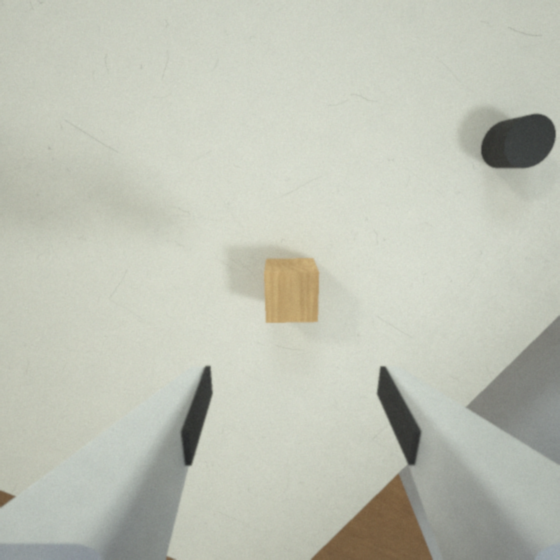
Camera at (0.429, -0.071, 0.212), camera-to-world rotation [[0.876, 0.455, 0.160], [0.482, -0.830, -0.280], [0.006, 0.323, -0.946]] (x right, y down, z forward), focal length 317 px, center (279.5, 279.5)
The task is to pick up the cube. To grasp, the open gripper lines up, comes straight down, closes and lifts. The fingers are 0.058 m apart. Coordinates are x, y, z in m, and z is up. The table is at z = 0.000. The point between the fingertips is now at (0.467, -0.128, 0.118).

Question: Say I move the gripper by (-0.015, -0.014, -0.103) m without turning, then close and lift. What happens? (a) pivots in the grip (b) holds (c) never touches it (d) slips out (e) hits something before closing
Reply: e

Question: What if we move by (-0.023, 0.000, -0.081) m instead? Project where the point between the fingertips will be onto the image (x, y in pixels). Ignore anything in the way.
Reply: (253, 277)

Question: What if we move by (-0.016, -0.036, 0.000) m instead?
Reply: (211, 433)
